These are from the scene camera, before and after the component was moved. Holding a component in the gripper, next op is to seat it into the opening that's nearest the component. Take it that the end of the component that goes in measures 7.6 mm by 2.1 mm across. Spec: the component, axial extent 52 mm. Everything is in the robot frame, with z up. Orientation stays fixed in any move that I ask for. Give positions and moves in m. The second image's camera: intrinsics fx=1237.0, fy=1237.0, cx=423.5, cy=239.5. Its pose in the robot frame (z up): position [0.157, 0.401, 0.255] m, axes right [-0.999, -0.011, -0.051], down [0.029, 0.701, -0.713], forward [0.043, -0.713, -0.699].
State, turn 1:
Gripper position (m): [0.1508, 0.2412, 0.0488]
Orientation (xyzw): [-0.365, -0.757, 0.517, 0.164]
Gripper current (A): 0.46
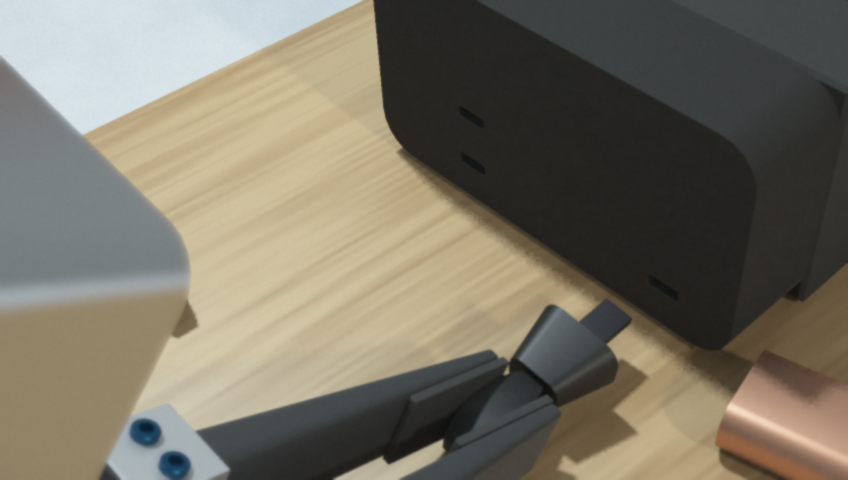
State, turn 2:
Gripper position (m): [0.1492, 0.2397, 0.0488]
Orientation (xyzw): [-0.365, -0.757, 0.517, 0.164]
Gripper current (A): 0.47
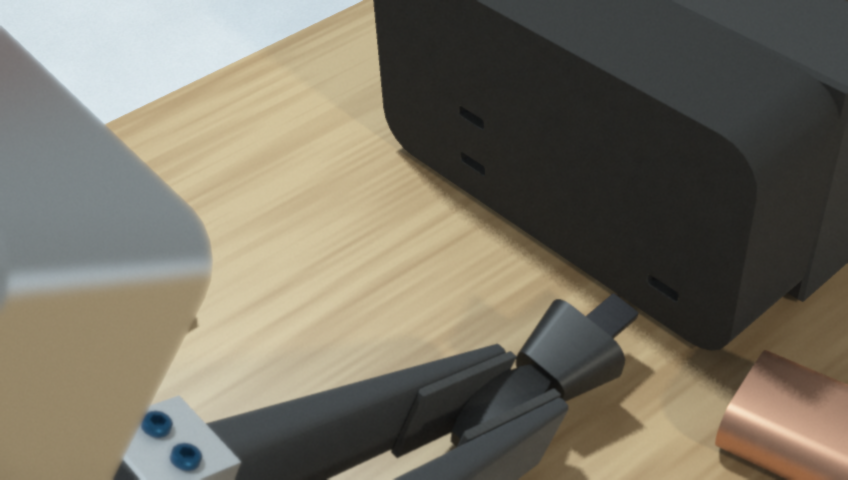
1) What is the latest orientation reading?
[-0.365, -0.757, 0.517, 0.164]
